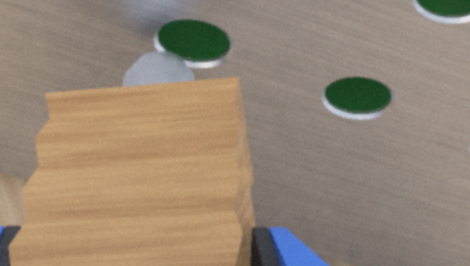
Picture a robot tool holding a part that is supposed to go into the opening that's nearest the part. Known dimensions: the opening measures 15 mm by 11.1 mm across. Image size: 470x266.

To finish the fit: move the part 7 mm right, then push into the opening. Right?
No. Tilt the part's tail end 3.6° right and 5.3° away from the camera, pivoting on its tip. Roll it 34.6° clockwise, as seen from its tail end. Then make that move, and push it straight in.
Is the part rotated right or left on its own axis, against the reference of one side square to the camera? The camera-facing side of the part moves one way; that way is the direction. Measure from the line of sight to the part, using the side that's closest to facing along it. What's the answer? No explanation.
Left
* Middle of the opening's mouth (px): [194, 44]
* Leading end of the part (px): [159, 63]
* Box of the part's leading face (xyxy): [136, 51, 183, 76]
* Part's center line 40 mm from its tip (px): [144, 237]
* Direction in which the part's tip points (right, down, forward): [0.05, -0.60, 0.80]
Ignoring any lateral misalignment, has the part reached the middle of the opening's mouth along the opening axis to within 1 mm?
No
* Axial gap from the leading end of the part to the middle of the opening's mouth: 5 mm
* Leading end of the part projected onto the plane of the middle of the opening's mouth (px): [159, 45]
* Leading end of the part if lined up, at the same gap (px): [195, 62]
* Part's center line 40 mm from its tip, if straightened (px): [162, 251]
